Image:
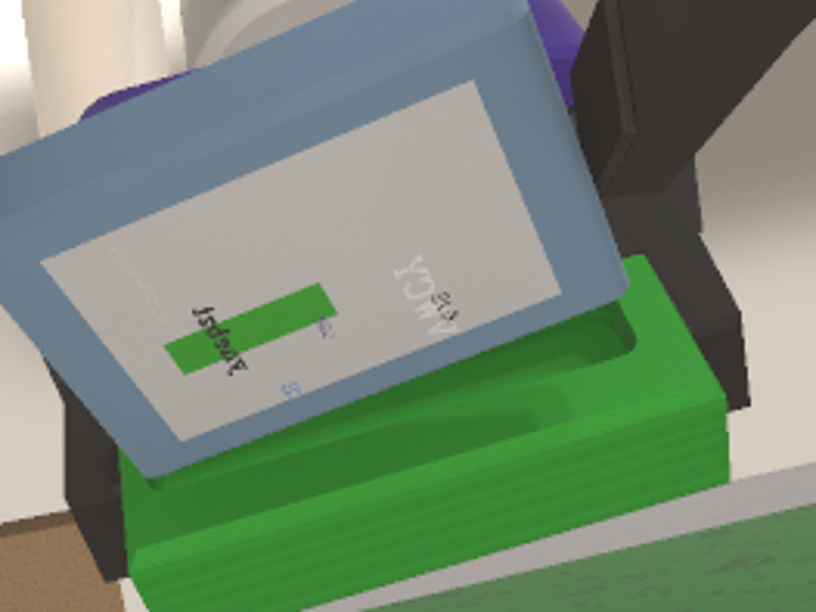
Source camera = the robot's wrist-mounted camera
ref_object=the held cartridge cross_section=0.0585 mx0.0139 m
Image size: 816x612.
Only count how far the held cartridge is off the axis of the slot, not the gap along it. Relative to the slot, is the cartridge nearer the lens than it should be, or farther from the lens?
Nearer
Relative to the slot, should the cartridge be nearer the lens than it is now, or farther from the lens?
Farther
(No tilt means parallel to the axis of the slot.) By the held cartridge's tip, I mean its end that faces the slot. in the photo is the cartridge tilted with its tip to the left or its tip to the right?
right
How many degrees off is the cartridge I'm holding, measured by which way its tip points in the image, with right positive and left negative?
11°
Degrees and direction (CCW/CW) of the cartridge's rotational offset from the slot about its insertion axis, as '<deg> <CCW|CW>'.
5 CW
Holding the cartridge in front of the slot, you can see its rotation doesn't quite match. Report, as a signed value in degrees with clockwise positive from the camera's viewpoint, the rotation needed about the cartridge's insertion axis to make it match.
-5 degrees
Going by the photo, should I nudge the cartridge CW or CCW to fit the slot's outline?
Nudge it 5° CCW.
